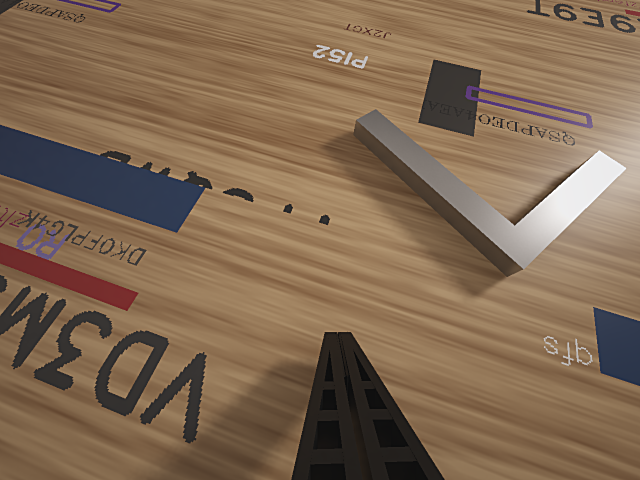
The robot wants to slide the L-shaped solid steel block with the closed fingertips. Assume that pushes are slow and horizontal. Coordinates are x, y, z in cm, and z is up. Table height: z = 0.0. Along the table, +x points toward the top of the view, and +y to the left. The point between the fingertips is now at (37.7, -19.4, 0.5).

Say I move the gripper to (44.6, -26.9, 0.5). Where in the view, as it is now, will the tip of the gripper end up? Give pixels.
(488, 192)

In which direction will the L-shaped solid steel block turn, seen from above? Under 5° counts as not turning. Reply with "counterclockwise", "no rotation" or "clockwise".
no rotation
